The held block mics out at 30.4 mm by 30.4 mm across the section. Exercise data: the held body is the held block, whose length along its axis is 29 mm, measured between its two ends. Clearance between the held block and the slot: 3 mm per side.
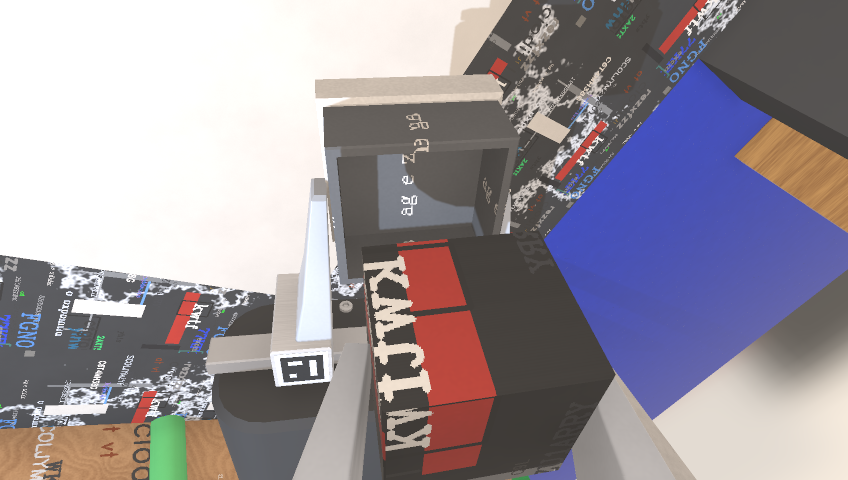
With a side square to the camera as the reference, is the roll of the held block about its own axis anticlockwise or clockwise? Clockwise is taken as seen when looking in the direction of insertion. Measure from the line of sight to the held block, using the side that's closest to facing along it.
clockwise
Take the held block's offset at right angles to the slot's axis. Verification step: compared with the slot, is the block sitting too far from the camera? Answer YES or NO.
NO
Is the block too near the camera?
Yes
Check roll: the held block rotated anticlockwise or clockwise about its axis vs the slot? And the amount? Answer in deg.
0 degrees
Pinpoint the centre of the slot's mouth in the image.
(421, 219)
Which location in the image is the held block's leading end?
(445, 296)
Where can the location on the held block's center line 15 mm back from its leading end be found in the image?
(464, 364)
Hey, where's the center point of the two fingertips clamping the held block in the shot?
(469, 360)
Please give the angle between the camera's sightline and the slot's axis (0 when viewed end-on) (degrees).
42 degrees
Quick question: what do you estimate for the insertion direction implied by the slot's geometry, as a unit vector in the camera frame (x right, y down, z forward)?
[-0.17, -0.68, 0.72]
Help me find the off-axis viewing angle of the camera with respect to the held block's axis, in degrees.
52 degrees
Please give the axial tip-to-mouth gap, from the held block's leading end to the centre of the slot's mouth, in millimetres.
26.1 mm
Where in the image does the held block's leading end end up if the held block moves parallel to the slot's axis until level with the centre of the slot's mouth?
(422, 209)
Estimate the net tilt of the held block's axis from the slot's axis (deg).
1 degree
